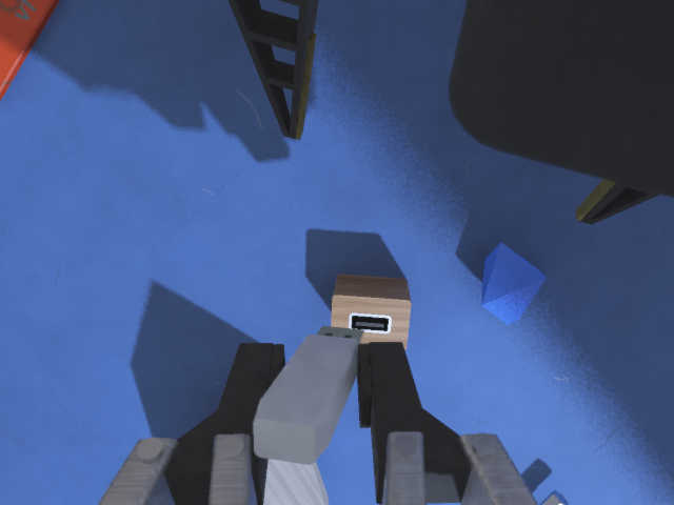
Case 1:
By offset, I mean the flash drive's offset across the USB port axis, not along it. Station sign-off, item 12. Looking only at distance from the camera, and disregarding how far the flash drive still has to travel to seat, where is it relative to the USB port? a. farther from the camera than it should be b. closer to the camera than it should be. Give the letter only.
b

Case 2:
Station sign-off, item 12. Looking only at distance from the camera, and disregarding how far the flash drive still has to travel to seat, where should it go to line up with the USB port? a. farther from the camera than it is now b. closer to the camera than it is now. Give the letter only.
a

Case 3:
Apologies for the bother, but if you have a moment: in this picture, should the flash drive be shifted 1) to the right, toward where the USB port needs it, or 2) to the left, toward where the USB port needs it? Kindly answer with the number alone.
1

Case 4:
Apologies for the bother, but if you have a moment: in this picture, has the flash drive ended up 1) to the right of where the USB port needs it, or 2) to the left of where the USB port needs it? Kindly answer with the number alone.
2

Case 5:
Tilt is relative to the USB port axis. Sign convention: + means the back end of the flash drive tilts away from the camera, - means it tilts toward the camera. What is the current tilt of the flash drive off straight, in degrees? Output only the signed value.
-3

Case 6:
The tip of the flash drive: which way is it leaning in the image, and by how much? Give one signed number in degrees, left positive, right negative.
-9°

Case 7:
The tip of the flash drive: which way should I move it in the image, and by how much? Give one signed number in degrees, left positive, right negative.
9°

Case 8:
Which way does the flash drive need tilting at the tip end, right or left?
Left
